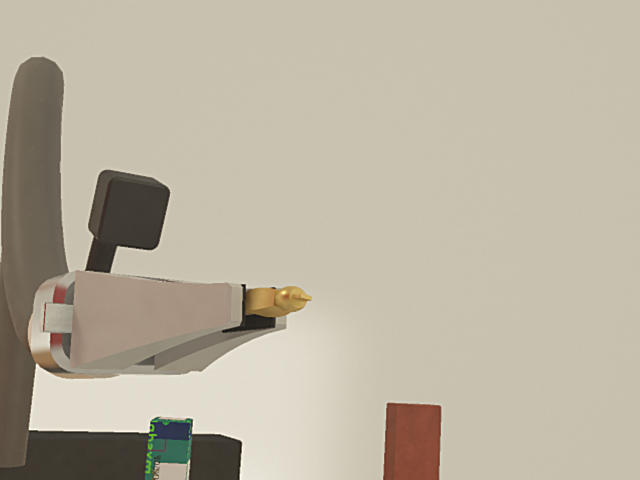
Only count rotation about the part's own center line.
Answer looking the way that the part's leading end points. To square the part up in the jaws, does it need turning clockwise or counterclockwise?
clockwise
